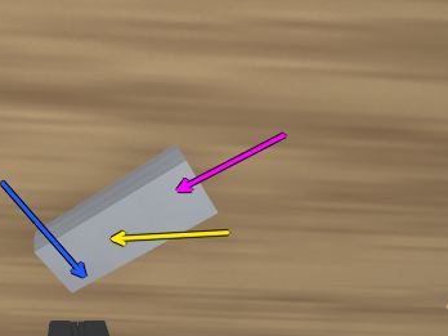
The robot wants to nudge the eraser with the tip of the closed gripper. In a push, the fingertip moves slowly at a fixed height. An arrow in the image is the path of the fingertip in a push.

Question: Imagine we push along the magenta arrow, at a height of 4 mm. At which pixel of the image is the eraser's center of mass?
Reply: (120, 223)

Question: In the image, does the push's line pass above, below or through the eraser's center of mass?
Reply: Through it

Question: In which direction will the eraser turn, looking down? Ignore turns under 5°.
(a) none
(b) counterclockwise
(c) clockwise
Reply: a
